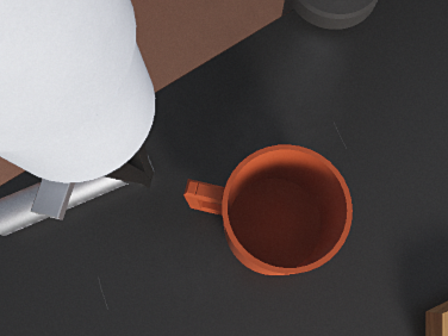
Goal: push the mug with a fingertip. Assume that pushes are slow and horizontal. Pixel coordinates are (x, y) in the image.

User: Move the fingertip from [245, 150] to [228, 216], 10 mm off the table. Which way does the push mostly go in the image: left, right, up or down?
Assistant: down

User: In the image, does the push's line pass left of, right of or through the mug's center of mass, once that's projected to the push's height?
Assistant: Left of it

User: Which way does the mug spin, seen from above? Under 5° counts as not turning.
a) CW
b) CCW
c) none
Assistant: b
